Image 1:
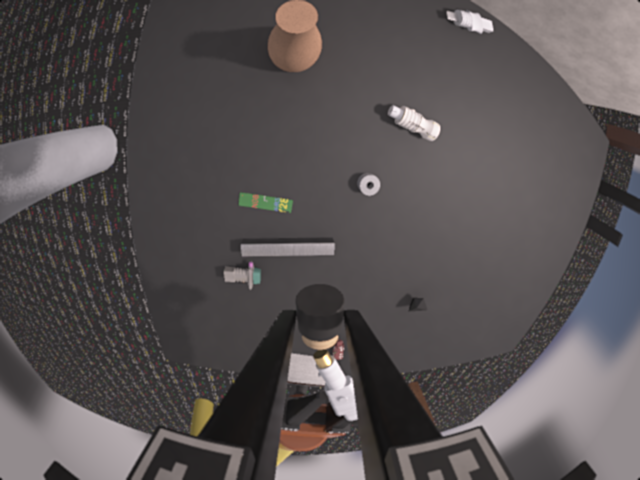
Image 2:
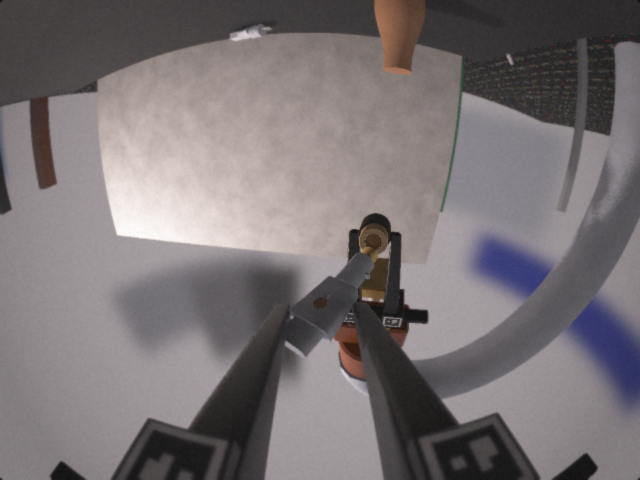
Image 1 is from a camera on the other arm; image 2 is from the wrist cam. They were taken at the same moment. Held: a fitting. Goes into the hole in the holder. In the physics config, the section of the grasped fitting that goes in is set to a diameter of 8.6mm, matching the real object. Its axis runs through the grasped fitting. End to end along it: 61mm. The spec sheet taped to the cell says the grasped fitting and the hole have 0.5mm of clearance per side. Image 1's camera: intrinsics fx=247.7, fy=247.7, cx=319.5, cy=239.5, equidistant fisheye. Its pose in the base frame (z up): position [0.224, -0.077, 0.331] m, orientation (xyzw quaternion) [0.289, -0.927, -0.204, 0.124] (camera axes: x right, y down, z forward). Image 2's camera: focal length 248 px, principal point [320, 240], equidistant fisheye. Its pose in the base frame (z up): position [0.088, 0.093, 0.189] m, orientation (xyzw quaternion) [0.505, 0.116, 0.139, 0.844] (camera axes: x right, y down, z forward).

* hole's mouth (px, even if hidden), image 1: [320, 335]
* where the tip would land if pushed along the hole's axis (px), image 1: [320, 332]

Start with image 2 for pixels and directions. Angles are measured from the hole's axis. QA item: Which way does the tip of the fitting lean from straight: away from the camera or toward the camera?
The tip leans 20° toward the camera.

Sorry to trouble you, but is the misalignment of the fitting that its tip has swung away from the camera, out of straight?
No
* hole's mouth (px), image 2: [373, 241]
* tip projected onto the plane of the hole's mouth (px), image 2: [373, 239]
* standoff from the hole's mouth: 18 mm
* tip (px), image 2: [370, 253]

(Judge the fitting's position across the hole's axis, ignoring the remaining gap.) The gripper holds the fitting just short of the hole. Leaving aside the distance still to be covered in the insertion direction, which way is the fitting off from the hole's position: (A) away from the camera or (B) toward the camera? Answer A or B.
B

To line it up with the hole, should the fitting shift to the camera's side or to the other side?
the other side
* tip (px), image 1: [320, 353]
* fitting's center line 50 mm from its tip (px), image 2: [307, 327]
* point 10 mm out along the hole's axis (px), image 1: [320, 347]
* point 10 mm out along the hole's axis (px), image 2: [371, 249]
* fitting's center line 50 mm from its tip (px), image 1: [351, 406]

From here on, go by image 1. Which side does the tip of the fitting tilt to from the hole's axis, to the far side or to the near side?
far side

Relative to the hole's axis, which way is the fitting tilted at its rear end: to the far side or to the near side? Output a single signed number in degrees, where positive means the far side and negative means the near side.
-17
